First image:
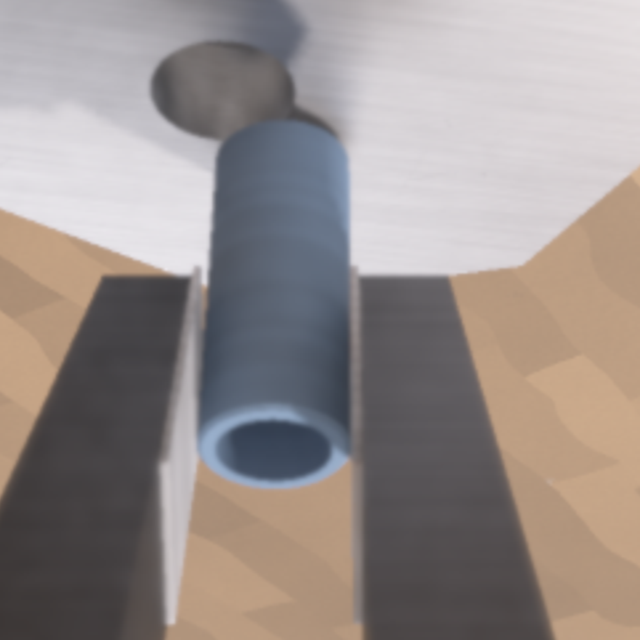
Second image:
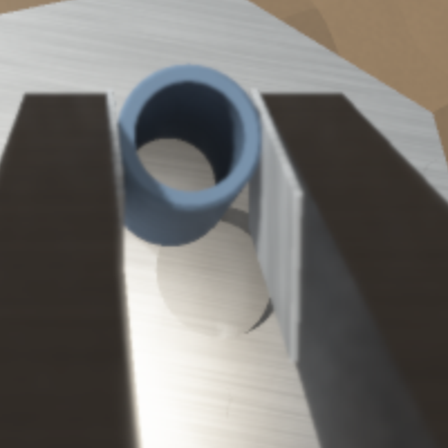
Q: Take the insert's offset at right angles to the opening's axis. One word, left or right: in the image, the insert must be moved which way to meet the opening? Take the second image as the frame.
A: right
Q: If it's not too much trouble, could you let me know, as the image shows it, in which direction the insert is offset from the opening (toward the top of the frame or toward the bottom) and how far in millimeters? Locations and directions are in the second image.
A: Toward the top of the frame, 8 mm
